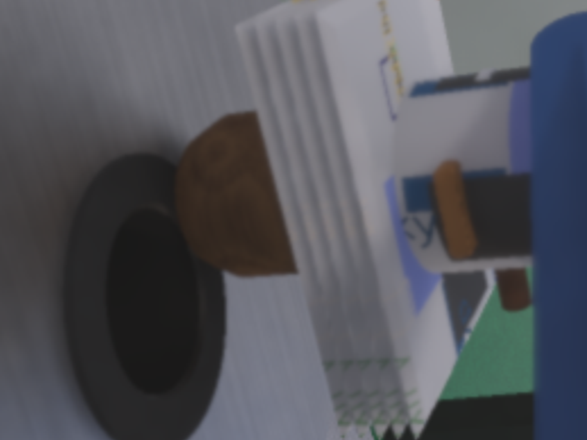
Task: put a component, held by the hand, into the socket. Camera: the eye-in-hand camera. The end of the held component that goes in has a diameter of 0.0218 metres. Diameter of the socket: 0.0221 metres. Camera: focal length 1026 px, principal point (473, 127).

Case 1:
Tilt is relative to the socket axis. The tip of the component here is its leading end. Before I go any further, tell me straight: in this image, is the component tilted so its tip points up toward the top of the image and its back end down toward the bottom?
Yes
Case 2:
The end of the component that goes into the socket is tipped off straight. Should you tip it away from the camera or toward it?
toward
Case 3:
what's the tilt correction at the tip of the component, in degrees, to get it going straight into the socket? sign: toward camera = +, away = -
+5.7°
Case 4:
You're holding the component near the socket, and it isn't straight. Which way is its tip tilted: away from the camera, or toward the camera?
away
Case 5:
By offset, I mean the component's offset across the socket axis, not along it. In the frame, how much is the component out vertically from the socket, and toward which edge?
11.8 mm, toward the top edge
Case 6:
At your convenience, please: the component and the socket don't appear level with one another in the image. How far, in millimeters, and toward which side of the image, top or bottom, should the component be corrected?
Toward the bottom, 11.8 mm
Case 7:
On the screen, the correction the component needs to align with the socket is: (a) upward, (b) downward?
(b) downward
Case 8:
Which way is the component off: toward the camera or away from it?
Away from the camera, 14.4 mm.
